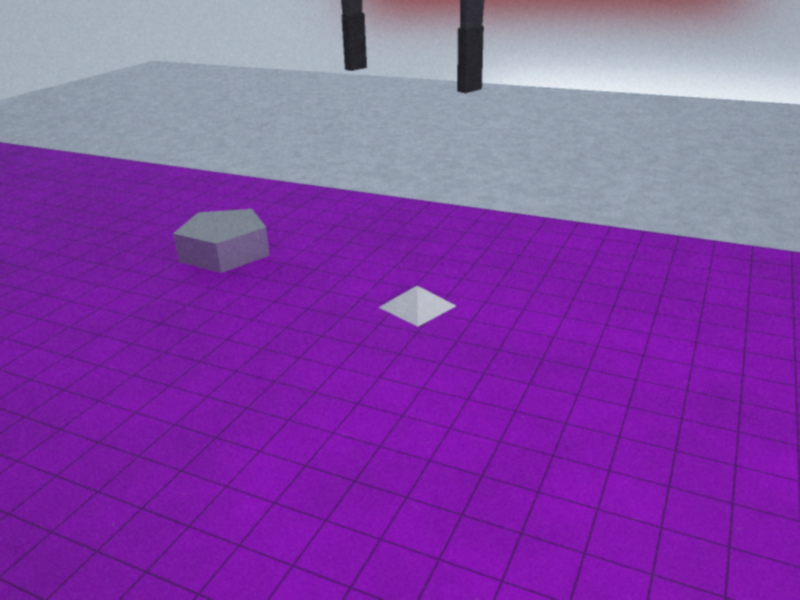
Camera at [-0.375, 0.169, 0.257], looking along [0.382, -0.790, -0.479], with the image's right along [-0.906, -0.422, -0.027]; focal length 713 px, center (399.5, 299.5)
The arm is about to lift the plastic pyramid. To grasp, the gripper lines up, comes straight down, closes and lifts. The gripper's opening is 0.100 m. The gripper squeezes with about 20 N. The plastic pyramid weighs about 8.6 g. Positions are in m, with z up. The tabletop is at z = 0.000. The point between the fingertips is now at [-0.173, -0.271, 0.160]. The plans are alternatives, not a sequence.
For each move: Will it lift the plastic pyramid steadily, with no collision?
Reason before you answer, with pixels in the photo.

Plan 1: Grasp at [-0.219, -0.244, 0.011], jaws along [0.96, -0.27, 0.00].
Open fingertips: [401, 286] and [516, 328]
Their height above the table: 0.011 m
Way in: clear.
The fingers overlap it by 0.004 m from their tips.
They meet a corner or a slope.
That's too steep for friction to hold.
Answer: No

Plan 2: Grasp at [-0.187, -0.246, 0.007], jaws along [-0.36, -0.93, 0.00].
Open fingertips: [364, 327] and [462, 278]
Their height above the table: 0.007 m
Way in: clear.
The fingers overlap it by 0.008 m from their tips.
They meet a corner or a slope.
That's too steep for friction to hold.
Answer: No
